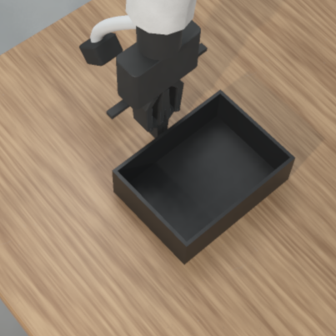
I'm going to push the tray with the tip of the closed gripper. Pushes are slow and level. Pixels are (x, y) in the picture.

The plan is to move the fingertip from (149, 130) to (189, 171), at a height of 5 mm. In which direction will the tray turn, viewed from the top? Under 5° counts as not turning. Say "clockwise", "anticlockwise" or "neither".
neither
